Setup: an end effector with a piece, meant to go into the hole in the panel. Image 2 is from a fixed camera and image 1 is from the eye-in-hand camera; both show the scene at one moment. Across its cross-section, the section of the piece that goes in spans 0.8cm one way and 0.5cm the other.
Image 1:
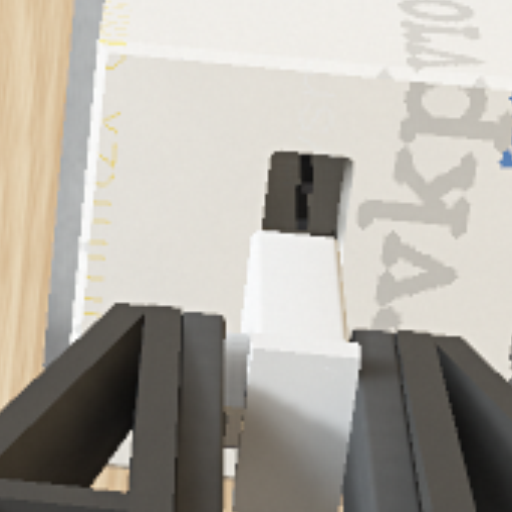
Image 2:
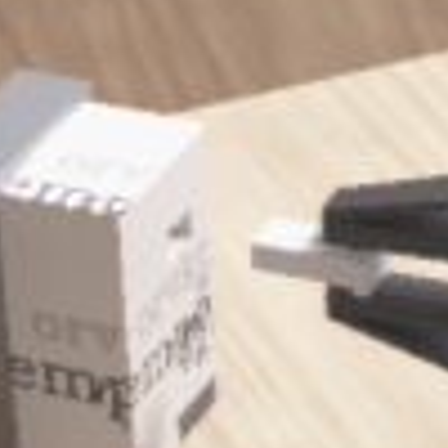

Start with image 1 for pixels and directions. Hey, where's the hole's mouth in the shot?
(305, 215)

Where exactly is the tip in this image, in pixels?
(287, 296)

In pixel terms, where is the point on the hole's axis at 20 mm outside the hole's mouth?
(311, 350)

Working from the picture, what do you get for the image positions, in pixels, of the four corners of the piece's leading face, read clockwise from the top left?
(252, 228), (339, 236), (322, 363), (237, 355)

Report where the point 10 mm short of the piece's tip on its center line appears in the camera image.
(291, 366)

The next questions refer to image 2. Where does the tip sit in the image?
(260, 243)

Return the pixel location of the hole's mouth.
(179, 236)

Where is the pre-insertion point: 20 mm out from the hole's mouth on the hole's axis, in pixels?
(301, 259)

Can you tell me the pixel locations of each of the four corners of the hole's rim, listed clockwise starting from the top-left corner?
(190, 207), (192, 238), (168, 264), (166, 233)

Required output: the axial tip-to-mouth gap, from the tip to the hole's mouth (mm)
13.3

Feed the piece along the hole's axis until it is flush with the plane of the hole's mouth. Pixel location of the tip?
(179, 228)

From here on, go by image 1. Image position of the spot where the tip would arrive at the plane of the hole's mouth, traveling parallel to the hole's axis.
(285, 210)

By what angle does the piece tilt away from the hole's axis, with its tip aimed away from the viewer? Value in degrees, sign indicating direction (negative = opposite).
1

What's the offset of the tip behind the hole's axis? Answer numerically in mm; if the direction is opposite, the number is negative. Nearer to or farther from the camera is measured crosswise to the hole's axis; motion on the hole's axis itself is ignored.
-0.4
